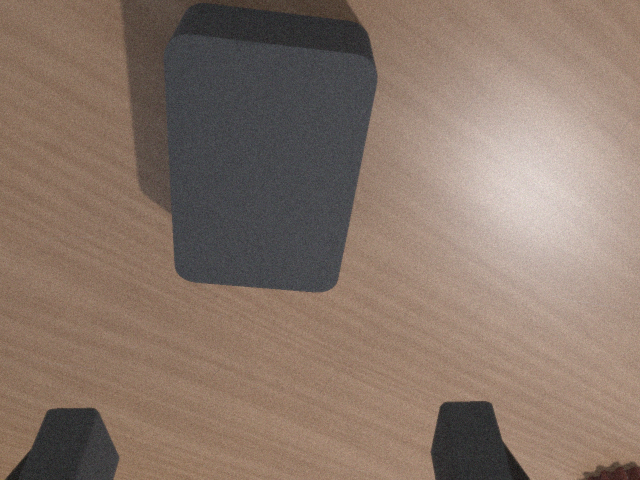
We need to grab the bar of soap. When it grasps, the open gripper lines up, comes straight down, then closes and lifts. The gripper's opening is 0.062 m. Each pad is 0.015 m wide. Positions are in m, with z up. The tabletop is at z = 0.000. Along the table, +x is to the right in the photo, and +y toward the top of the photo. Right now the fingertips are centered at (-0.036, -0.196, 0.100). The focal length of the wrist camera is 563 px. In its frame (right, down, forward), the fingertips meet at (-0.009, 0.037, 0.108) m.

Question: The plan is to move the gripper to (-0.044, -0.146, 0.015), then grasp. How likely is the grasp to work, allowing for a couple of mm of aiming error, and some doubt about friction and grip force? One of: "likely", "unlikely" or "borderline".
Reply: unlikely

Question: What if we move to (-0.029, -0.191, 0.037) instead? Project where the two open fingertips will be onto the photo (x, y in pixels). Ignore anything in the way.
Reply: (195, 213) and (422, 209)

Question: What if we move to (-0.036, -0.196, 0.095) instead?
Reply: (117, 412) and (430, 407)

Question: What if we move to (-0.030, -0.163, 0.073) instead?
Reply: (144, 209) and (467, 204)

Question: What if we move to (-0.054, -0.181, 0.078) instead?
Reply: (37, 298) and (341, 292)
